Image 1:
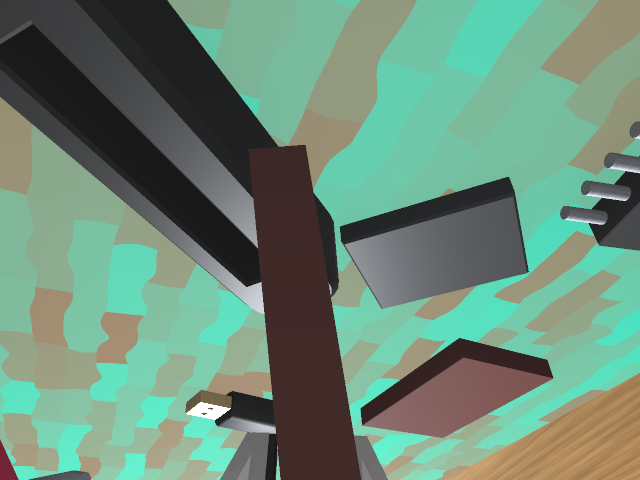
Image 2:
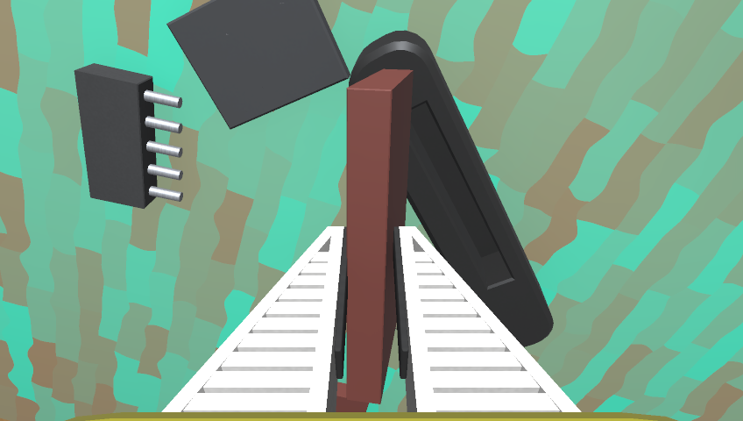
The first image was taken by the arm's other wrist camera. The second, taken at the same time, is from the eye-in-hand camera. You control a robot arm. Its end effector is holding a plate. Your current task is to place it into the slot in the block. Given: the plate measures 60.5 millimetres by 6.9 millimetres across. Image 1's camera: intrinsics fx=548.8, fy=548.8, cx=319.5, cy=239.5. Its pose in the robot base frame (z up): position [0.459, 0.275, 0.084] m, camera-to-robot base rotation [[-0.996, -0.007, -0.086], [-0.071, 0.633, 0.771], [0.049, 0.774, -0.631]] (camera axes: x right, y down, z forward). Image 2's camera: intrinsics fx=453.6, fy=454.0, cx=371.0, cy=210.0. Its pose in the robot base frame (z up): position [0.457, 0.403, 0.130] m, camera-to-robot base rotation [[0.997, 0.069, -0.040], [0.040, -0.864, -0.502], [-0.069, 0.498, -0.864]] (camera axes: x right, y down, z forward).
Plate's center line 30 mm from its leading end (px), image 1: (302, 450)
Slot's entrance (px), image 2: (460, 205)
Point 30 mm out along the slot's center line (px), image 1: (137, 350)
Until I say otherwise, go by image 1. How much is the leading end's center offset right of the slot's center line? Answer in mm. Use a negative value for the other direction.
20
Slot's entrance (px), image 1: (166, 187)
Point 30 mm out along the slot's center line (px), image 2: (473, 271)
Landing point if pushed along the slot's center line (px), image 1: (280, 219)
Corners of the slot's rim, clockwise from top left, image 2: (398, 117), (425, 103), (512, 279), (488, 287)
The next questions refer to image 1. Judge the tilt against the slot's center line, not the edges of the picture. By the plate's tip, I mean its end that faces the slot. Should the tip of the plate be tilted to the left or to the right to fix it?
The tip should be tilted to the right.
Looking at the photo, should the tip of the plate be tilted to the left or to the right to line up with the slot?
To the right.
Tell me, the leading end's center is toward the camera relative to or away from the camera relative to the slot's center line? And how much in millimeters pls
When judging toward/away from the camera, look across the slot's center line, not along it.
Away, 5 mm
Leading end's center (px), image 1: (280, 264)
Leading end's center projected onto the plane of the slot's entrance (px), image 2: (394, 176)
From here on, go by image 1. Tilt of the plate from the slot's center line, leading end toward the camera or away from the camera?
Toward
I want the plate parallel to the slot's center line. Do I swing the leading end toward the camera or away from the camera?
Away
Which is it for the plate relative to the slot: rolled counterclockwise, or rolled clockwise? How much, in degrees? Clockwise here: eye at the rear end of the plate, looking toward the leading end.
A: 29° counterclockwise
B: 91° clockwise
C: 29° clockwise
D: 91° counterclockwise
C
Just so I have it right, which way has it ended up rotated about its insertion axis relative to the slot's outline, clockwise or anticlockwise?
Clockwise
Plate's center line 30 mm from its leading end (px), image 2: (374, 244)
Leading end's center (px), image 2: (393, 194)
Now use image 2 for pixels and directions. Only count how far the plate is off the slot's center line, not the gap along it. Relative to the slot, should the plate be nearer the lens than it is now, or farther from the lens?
Farther
